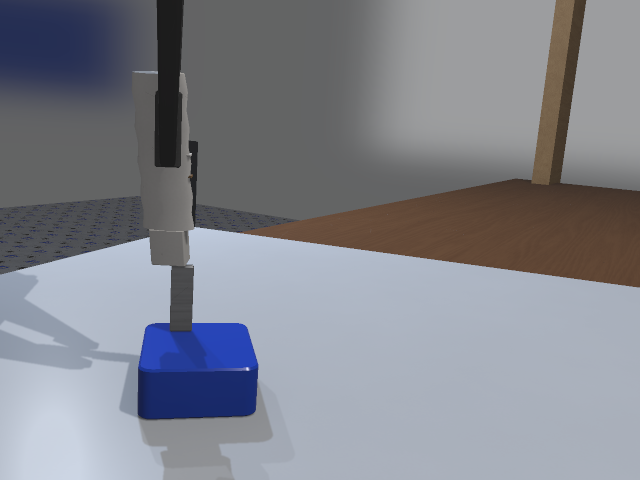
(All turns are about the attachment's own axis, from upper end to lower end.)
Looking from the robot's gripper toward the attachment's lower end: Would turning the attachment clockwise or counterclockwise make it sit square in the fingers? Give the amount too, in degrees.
16 degrees counterclockwise
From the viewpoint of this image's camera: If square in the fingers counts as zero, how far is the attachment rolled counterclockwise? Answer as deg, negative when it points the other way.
-16
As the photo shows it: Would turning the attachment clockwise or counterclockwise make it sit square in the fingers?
counterclockwise
